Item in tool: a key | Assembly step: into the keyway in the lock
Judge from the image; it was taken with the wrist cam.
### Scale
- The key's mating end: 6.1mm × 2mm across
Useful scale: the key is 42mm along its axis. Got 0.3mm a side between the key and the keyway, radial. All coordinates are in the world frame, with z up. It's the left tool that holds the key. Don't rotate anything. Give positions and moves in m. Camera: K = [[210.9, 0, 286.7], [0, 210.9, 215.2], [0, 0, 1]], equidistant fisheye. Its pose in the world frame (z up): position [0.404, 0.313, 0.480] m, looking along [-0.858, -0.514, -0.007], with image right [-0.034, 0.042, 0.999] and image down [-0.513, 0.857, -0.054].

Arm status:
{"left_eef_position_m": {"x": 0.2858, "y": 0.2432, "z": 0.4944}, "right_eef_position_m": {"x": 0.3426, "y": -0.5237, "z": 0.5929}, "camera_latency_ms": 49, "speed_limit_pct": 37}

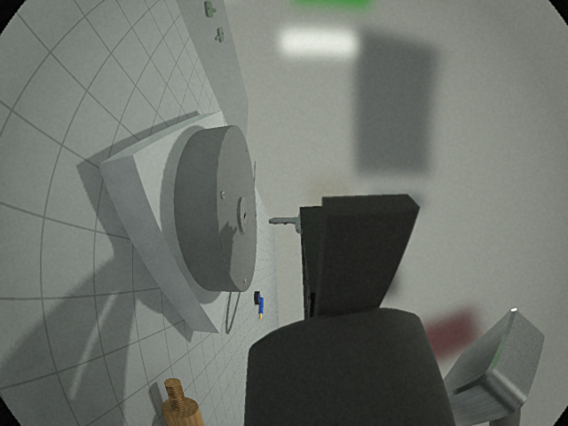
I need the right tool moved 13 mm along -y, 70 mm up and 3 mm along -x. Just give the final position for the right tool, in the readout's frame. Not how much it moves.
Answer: {"x": 0.3396, "y": -0.5367, "z": 0.6629}

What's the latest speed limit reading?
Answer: 37%
